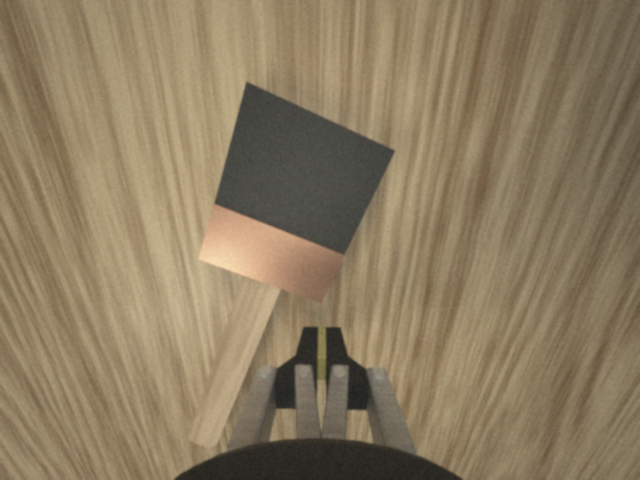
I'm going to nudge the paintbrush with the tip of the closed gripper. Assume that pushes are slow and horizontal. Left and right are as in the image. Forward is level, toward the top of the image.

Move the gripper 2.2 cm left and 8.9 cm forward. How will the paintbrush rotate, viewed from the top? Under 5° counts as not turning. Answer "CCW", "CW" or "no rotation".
CCW
